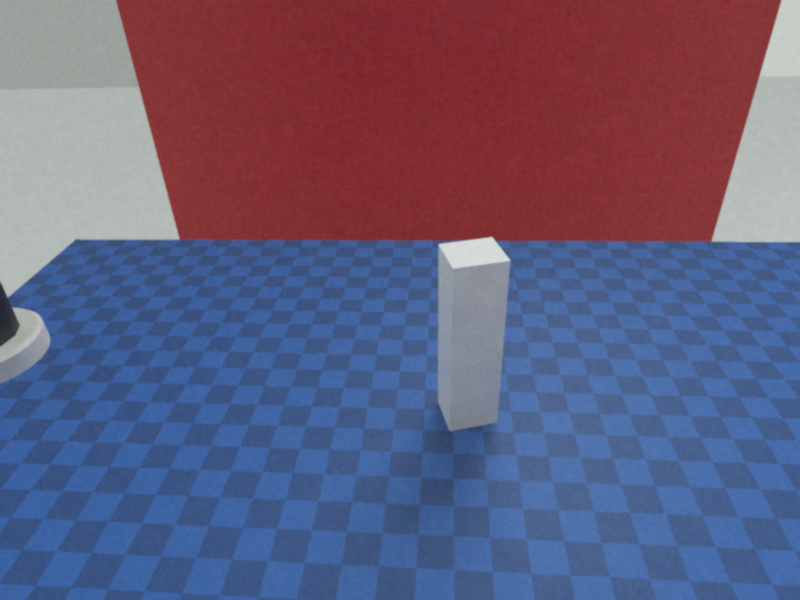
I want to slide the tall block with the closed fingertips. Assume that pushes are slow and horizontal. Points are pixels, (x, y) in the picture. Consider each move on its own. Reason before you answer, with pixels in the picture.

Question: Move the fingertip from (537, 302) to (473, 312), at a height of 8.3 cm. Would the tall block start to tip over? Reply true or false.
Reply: Center of mass: (469, 339)
The push is 8.3 cm up, and the edge of the base is 1.7 cm past the center of mass.
Tipping takes table friction over about 0.2, and most tables have more.
Answer: true

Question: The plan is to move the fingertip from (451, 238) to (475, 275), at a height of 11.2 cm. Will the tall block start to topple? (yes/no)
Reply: Center of mass: (469, 339)
The push is 11.2 cm up, and the edge of the base is 1.5 cm past the center of mass.
Tipping takes table friction over about 0.1, and most tables have more.
Answer: yes
